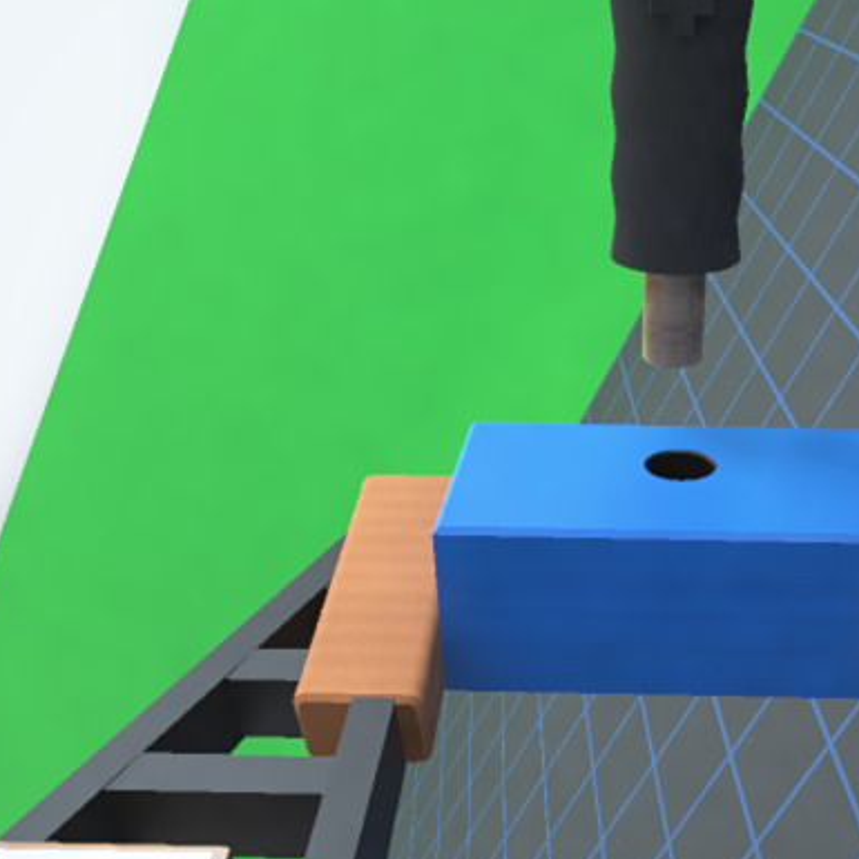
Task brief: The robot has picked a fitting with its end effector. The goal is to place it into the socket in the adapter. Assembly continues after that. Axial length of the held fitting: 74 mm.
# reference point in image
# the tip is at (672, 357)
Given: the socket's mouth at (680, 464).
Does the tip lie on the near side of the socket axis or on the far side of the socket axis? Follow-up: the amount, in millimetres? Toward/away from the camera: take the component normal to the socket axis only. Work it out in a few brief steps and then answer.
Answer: Tip at (672, 357), socket at (680, 464)
Gap along the axis ≈ 5.7 mm
Pushed straight in, it lands at (671, 412)
Its miss has a component of 51.5 px to the far side
Scale that way ≈ 4.49 px/mm
Offset = 51.5 / 4.49 = 11.5 mm
So: Far side, 11.5 mm

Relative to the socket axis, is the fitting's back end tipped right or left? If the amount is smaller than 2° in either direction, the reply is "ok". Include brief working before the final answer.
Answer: Tip at (672, 357)
30 mm back along its center line: (681, 17)
If it were straight, that would be at (681, 17)
The difference has a component of 0.0 px left
At about 12.02 px/mm, that's 0.0 / 12.02 = 0.0 mm
Its back end leans asin(0.0 / 30) = 0° that way
So: ok

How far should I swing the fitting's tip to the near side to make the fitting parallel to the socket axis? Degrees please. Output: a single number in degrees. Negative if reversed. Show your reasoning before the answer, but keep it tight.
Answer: Tip at (672, 357)
30 mm back along its center line: (681, 17)
If it were straight, that would be at (681, 17)
The difference has a component of 0.0 px to the near side
At about 1.28 px/mm, that's 0.0 / 1.28 = 0.0 mm
Its back end leans asin(0.0 / 30) = 0° that way
So: 0

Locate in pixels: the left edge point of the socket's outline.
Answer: (646, 463)

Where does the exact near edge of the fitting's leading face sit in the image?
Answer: (672, 368)

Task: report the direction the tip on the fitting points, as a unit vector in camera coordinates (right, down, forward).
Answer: [-0.01, 0.88, 0.48]

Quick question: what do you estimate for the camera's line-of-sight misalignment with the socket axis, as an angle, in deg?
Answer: 64°

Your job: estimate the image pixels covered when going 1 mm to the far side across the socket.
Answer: 4.9
